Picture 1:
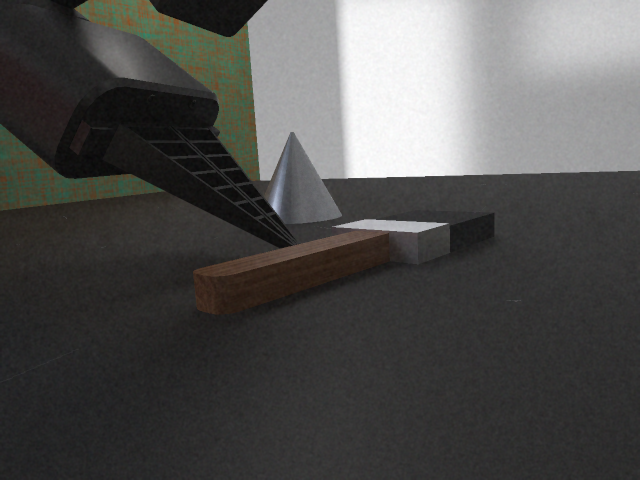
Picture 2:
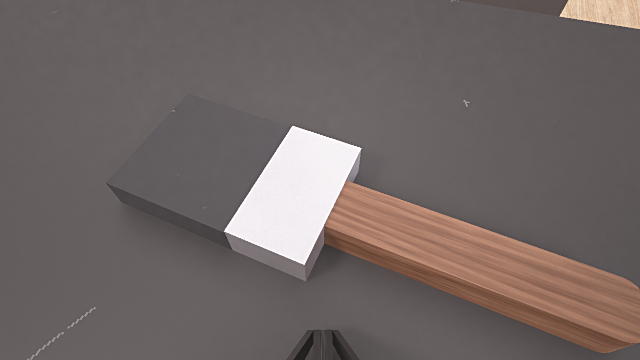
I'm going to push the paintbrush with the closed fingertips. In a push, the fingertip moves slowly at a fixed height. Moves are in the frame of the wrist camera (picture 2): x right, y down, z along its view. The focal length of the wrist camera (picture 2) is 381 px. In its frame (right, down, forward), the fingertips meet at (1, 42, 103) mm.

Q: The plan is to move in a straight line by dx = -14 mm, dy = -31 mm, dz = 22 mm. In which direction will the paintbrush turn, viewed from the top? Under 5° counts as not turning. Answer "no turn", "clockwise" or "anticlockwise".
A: clockwise

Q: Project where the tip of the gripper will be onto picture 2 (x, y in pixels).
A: (279, 214)

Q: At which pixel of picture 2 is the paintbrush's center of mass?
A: (318, 205)
